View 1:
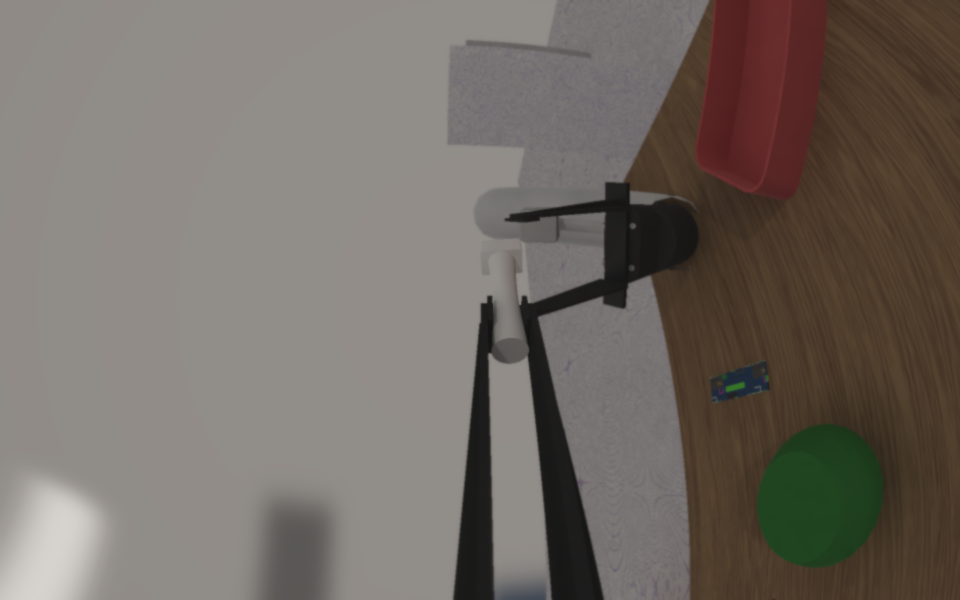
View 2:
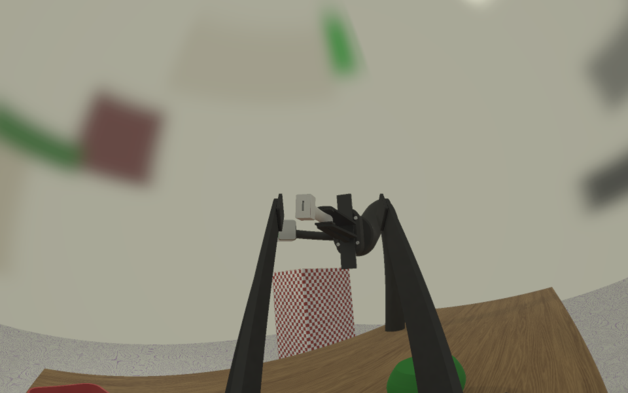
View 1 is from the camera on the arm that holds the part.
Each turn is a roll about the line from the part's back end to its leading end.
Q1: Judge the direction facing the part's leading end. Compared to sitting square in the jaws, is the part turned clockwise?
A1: Yes
